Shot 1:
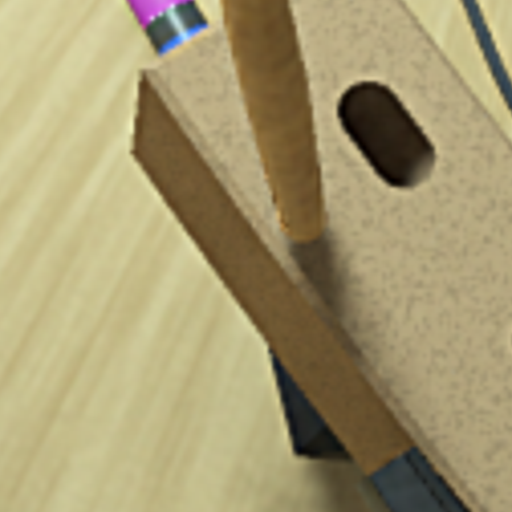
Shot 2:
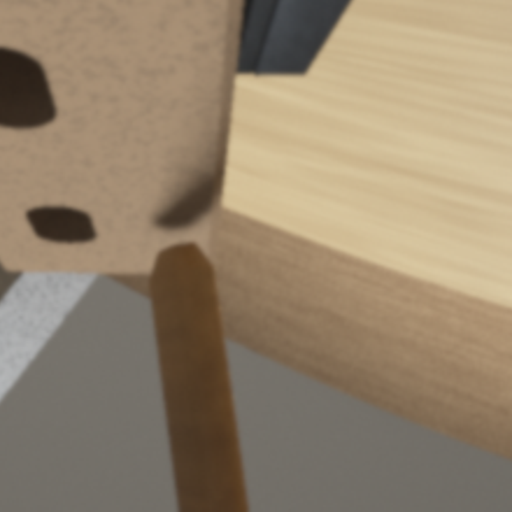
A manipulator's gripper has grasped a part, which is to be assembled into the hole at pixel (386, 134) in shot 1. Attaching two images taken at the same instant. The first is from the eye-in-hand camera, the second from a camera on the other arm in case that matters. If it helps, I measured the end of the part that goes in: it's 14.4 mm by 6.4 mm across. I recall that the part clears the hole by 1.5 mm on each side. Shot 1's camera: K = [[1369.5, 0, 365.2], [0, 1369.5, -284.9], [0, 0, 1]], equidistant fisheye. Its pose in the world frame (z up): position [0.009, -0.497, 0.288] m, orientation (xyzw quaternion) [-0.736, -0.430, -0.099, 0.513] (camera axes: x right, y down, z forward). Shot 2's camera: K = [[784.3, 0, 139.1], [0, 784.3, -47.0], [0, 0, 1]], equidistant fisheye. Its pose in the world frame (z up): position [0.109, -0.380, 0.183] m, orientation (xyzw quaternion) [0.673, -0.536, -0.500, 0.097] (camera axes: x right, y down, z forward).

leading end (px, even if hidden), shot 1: (296, 197)
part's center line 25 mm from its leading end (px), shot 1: (286, 151)
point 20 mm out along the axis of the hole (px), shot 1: (417, 101)
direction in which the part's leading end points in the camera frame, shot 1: [0.00, 0.54, 0.84]
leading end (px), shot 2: (176, 248)
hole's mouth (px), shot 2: (62, 226)
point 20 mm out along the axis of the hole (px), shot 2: (55, 358)
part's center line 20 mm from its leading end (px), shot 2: (195, 383)
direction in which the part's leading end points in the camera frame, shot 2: [-0.12, -0.86, 0.50]
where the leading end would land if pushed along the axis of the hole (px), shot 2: (176, 224)
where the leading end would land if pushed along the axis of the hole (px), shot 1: (293, 201)
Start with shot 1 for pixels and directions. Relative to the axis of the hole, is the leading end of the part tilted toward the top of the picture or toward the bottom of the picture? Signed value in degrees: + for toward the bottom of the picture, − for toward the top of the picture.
3
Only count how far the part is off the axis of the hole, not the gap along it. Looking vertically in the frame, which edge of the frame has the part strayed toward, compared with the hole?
The bottom edge
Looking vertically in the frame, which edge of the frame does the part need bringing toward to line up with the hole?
The top edge
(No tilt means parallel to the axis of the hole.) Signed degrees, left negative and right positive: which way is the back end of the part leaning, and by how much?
-11°
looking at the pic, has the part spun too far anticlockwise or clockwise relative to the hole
clockwise
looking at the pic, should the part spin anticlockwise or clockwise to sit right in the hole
anticlockwise
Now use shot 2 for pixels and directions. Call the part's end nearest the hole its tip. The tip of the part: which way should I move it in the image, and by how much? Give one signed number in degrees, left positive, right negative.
-7°
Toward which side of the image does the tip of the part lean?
Left
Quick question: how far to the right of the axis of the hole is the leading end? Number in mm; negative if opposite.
16.7
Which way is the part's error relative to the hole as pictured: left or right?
Right
